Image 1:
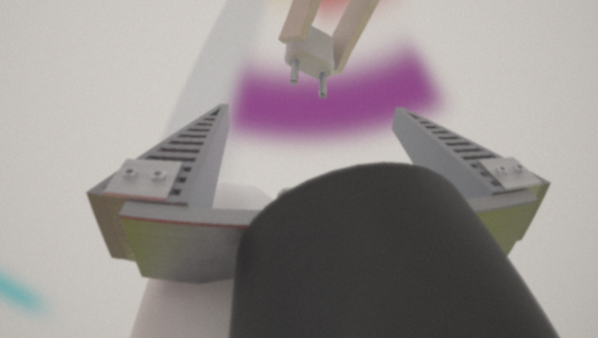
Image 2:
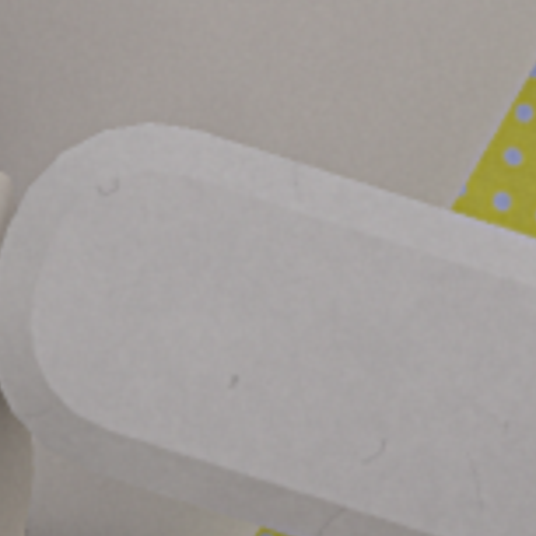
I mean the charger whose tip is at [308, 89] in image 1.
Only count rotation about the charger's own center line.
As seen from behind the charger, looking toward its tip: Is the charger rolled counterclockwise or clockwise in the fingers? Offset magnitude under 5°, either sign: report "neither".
Clockwise

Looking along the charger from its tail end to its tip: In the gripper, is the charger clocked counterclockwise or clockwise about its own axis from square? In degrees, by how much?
Clockwise, 19°

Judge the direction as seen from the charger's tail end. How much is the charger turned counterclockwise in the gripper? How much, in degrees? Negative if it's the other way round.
-19

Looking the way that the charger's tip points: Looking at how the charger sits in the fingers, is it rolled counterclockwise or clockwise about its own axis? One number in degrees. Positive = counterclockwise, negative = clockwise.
-19
